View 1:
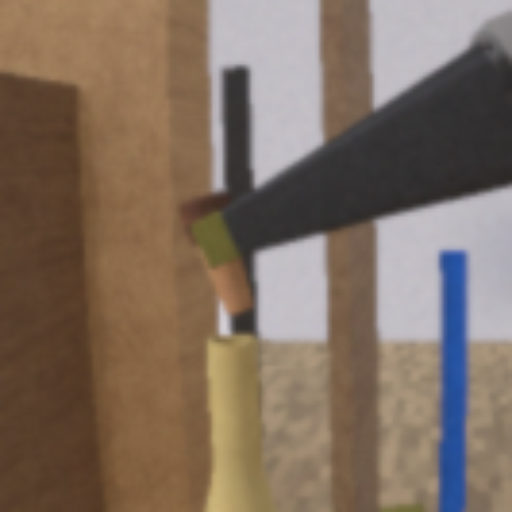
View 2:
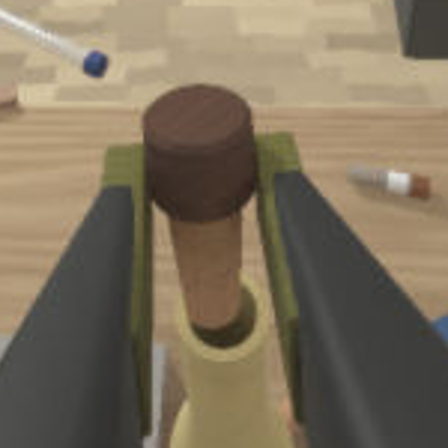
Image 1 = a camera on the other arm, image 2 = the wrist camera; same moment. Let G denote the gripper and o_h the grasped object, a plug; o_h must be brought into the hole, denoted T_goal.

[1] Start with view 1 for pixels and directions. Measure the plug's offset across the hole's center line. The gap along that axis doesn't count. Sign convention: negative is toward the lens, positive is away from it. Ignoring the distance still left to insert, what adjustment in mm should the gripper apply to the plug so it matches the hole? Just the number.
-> 2
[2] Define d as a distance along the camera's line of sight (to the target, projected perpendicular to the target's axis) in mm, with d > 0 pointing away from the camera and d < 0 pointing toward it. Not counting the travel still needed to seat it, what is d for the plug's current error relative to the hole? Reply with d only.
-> -2
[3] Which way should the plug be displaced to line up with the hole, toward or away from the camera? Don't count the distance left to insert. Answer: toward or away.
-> away
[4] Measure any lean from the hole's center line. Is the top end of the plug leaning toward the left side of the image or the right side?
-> Left side
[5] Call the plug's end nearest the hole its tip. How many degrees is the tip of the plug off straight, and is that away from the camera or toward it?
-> 3°, toward the camera
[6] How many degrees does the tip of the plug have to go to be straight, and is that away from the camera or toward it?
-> 3°, away from the camera
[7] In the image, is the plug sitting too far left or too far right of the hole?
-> Right
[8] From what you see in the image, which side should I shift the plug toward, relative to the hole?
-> The left
